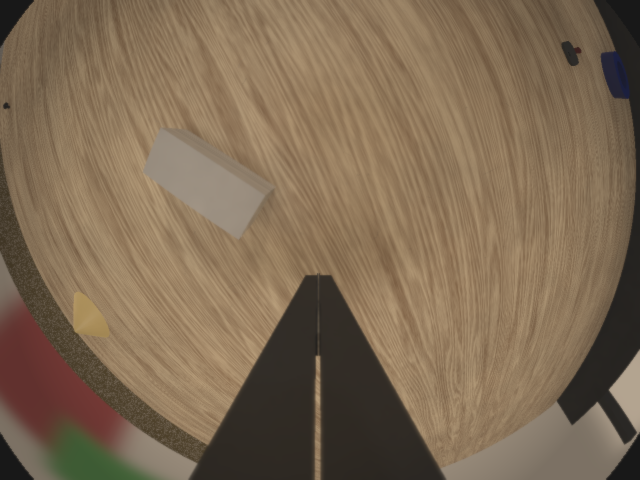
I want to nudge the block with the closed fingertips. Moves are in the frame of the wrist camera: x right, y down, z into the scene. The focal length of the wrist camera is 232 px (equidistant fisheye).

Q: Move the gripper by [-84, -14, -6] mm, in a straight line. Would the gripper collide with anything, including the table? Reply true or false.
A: false

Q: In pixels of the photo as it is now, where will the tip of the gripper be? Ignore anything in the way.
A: [167, 254]

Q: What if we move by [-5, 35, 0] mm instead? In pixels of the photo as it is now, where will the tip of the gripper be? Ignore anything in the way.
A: [308, 346]

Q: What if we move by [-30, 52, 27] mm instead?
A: [275, 348]

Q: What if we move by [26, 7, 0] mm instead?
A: [369, 296]
